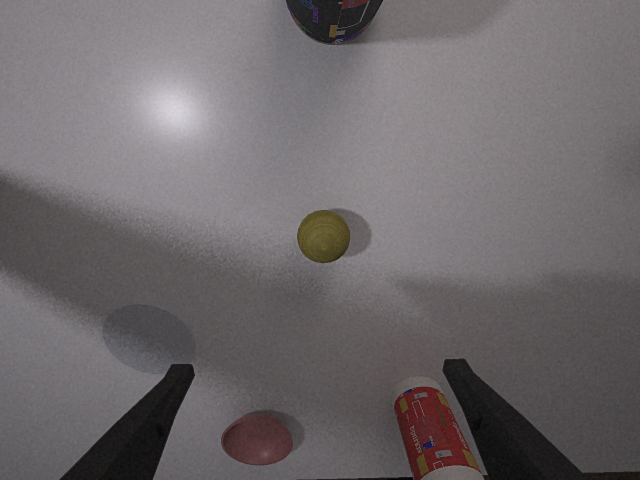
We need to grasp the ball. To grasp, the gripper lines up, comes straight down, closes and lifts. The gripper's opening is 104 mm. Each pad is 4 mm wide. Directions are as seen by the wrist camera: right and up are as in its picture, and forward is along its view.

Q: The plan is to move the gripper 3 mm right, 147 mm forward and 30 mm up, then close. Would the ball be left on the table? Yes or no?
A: Yes

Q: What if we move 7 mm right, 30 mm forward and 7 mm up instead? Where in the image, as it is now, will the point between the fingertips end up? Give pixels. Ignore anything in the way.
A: (332, 327)
